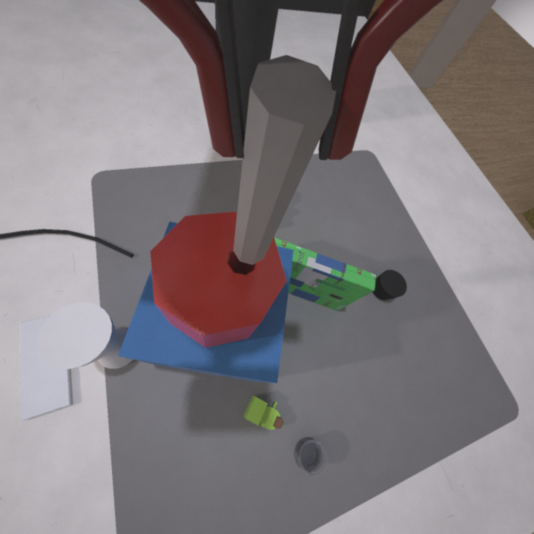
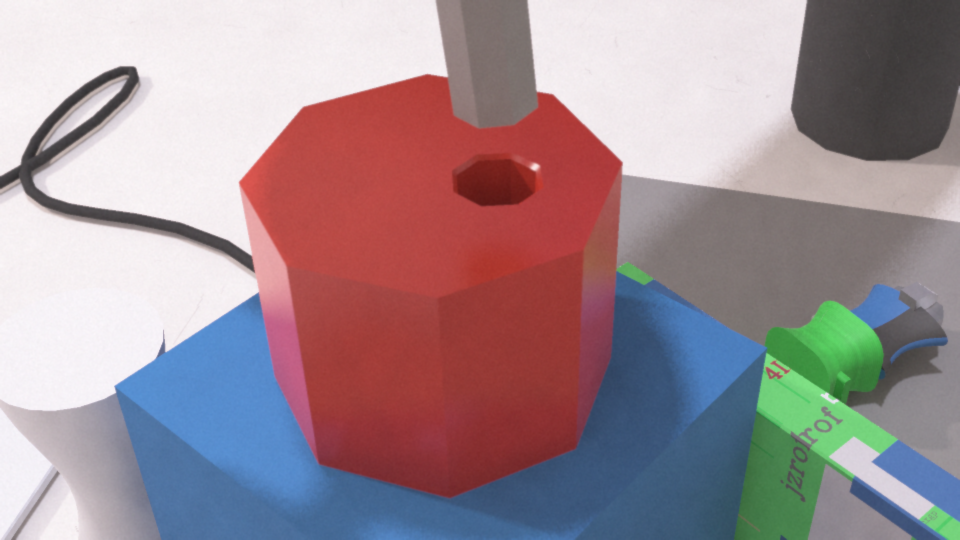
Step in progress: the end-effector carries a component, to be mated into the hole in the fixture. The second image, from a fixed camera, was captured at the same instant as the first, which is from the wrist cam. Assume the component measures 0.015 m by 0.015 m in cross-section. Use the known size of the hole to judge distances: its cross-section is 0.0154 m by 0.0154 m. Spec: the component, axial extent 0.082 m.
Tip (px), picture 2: (495, 100)
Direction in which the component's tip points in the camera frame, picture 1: [-0.16, 0.28, 0.95]
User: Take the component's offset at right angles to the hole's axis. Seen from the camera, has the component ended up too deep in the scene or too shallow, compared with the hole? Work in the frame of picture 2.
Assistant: Too shallow
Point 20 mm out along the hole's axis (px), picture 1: (247, 243)
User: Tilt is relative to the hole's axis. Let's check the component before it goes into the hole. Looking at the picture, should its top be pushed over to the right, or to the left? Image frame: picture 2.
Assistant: Right
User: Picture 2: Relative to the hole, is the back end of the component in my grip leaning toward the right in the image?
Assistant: No
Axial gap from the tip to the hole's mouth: 19 mm
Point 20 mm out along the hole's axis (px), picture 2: (495, 88)
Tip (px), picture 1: (250, 248)
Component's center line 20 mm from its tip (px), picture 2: (483, 4)
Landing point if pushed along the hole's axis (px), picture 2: (497, 187)
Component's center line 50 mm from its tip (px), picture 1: (266, 190)
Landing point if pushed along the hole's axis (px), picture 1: (245, 264)
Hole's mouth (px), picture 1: (242, 260)
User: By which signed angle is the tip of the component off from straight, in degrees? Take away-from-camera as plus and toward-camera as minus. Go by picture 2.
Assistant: +5°
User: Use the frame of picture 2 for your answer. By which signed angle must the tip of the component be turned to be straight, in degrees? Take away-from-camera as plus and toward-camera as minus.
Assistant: -5°
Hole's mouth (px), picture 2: (497, 178)
